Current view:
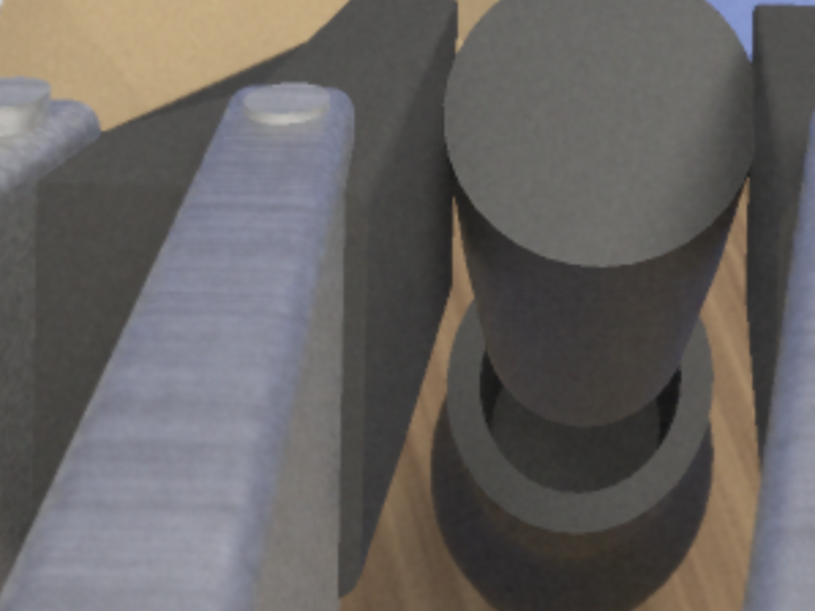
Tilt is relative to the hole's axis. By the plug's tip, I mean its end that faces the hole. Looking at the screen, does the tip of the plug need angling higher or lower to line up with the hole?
Higher
